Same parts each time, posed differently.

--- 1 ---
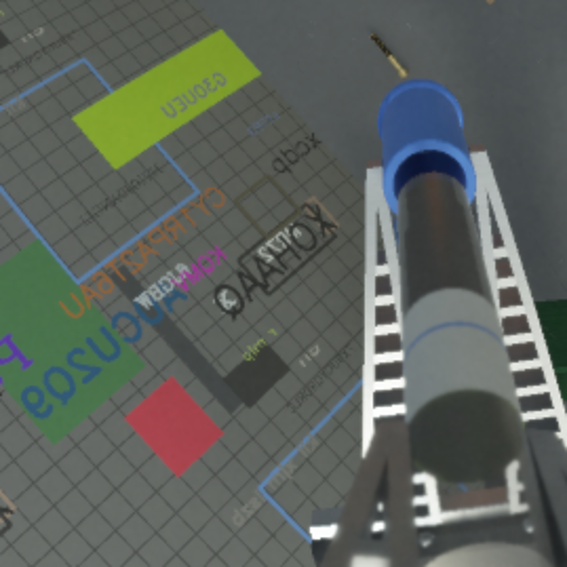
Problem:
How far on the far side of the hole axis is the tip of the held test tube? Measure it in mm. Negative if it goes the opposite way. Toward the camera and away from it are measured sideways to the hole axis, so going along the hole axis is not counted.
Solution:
0
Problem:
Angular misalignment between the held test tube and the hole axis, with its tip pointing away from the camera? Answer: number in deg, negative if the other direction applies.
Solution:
0.0
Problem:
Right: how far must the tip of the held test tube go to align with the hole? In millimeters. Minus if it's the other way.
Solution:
0
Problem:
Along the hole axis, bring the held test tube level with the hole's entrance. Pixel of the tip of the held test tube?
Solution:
[429, 184]

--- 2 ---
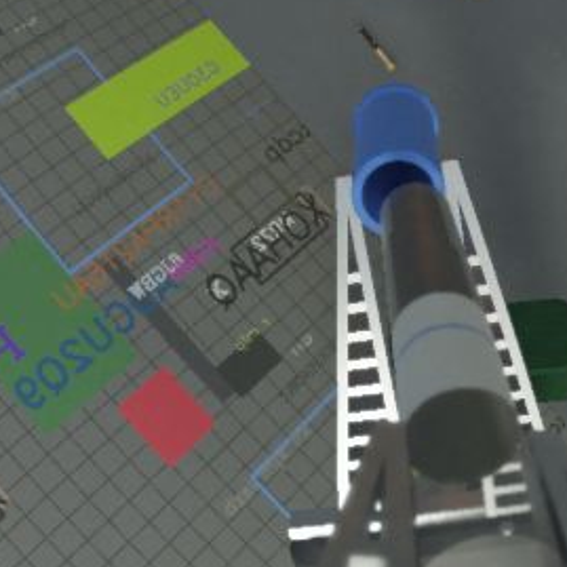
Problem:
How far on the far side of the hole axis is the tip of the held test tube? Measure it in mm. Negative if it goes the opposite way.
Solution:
1
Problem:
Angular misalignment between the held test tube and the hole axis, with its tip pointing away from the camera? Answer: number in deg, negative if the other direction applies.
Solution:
2.9
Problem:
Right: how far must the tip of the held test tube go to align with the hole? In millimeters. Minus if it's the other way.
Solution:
-4
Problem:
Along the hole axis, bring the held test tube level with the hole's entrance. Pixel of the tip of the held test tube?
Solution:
[414, 197]
